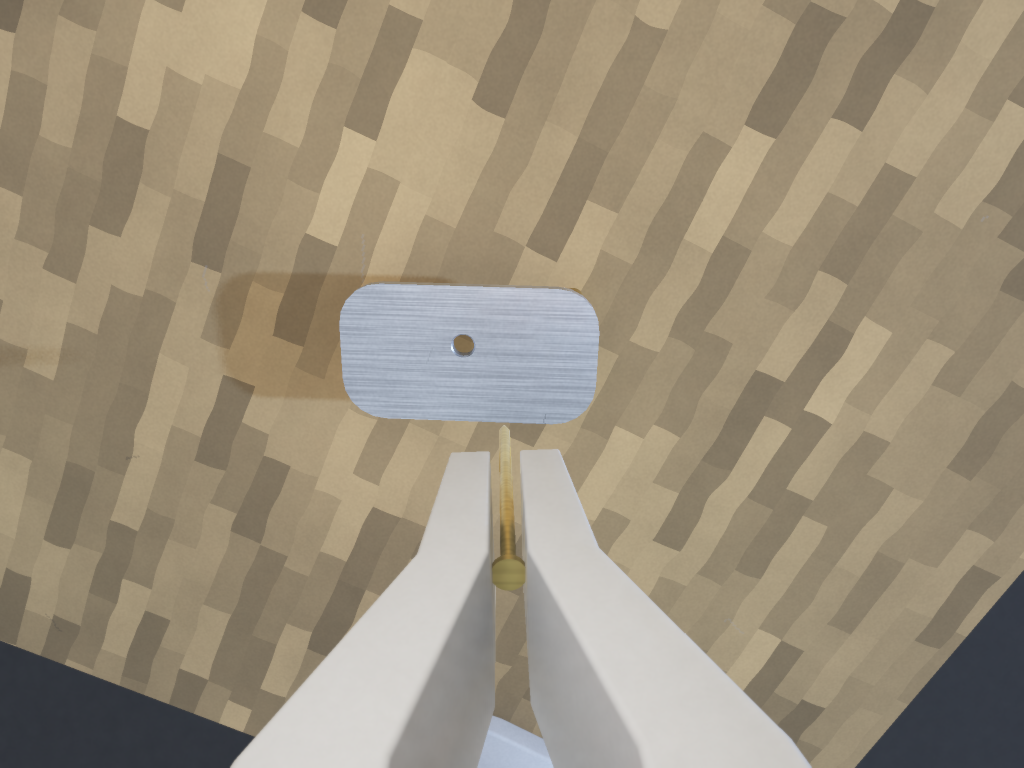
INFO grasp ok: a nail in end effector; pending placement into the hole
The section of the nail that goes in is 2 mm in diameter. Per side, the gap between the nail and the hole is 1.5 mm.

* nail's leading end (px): [504, 425]
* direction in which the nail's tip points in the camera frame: [-0.02, -0.32, 0.95]
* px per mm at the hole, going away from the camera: 4.2
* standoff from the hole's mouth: 34.3 mm
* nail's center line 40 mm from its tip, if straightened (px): [487, 546]
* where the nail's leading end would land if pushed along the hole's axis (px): [512, 367]
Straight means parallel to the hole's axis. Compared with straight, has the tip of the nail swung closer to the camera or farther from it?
farther
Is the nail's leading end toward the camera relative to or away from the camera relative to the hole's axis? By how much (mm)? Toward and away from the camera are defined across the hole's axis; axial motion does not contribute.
away, 2.0 mm
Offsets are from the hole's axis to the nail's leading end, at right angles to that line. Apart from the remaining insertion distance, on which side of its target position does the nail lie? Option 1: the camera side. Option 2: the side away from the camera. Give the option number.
2
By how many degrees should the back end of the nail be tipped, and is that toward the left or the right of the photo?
4°, toward the left.
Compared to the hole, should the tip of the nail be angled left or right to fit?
Right.
